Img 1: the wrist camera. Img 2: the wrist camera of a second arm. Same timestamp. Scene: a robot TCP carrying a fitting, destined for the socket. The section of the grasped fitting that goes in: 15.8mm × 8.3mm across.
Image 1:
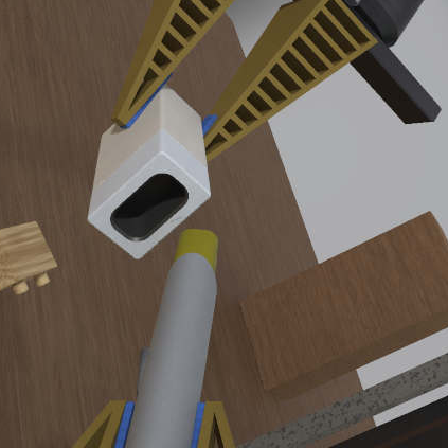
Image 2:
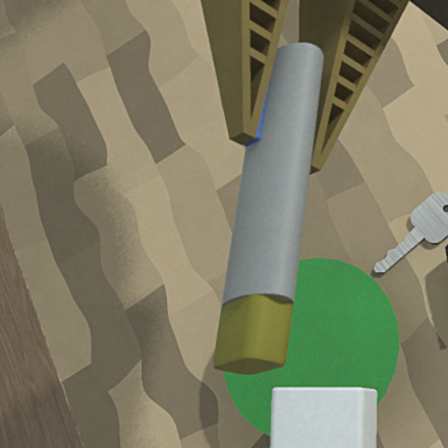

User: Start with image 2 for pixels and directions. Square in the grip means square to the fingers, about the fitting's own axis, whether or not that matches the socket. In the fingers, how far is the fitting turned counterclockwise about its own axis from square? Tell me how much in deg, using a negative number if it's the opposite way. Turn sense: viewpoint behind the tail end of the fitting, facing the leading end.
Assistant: -7
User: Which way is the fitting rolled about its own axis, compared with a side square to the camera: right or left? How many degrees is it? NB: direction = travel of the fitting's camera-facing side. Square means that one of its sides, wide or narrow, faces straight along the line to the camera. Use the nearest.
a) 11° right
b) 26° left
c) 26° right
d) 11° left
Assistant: c
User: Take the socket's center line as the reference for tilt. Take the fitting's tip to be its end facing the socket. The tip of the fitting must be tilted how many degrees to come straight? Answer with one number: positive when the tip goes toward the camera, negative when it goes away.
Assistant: -9°
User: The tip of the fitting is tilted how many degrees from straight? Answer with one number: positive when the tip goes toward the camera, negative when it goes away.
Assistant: +9°
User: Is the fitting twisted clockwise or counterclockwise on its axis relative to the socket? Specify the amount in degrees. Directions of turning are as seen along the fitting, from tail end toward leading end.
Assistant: Counterclockwise, 42°
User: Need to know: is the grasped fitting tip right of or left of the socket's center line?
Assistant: Left
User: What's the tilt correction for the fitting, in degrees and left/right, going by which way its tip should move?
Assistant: 5° right
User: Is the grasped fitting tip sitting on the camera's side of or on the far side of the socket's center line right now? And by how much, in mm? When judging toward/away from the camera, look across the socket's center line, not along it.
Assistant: Far side, 3.2 mm
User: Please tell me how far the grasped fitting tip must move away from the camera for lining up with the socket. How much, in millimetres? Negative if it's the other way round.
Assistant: -3.2
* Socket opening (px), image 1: (149,207)
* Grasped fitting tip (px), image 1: (197,258)
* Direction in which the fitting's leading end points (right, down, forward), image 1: [0.00, -0.48, 0.88]
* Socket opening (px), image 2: (328,388)
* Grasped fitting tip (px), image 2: (248,366)
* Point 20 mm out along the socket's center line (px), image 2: (331,276)
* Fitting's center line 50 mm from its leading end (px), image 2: (282,119)
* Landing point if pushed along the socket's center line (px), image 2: (247,388)
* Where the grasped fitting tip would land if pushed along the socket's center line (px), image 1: (196,248)
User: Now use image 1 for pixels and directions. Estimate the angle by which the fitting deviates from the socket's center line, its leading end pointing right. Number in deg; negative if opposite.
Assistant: 9
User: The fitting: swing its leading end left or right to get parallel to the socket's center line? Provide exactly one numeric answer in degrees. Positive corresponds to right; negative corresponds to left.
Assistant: -9
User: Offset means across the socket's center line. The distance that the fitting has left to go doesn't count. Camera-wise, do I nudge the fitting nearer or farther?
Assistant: nearer
